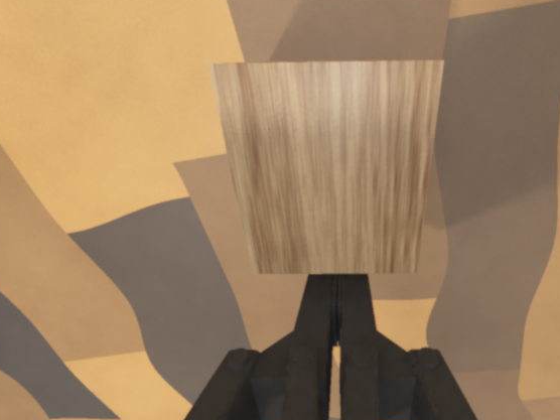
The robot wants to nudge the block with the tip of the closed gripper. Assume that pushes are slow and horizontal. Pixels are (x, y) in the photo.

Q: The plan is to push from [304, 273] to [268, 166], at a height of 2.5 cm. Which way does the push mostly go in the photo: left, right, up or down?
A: up

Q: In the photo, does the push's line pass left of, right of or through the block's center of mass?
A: Left of it

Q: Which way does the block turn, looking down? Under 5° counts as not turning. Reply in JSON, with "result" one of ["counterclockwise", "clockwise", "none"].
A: {"result": "clockwise"}
